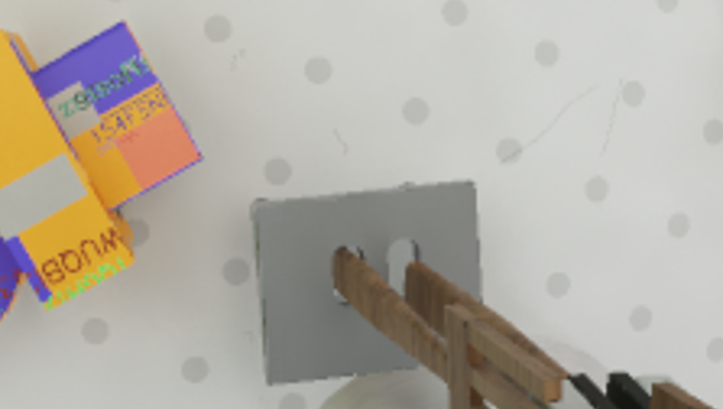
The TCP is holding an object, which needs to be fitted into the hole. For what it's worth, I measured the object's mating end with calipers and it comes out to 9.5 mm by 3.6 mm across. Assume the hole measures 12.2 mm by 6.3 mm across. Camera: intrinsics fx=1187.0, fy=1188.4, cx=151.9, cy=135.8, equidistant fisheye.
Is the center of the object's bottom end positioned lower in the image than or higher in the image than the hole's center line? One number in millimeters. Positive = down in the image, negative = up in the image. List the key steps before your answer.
Leading end at (409, 281), hole at (404, 269)
Gap along the axis ≈ 2.9 mm
Pushed straight in, it lands at (406, 278)
Its miss has a component of 9.4 px down in the image
Scale that way ≈ 5.15 px/mm
Offset = 9.4 / 5.15 = 1.8 mm
=> +1.8
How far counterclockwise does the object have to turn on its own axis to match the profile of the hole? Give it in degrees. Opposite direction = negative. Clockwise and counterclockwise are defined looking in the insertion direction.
+5
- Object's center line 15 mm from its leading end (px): (430, 297)
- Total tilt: 0°
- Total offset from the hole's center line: 1.9 mm
